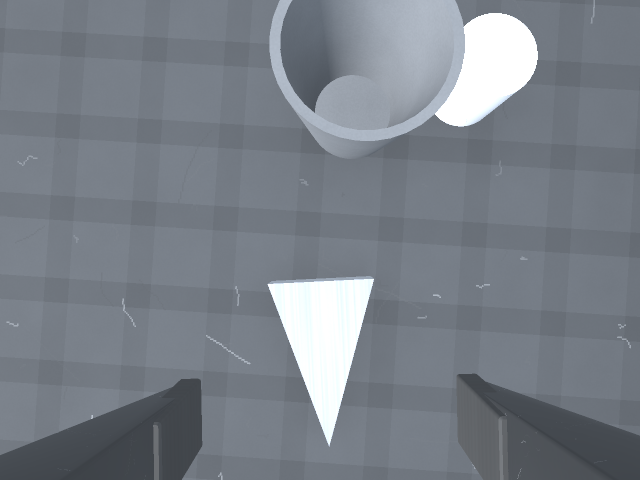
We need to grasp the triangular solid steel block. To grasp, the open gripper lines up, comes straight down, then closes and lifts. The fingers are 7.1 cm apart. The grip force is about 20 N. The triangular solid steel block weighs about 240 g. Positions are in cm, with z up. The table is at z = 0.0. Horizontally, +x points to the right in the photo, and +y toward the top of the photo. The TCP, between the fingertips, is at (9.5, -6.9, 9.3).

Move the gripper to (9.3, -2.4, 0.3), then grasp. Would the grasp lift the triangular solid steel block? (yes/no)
no
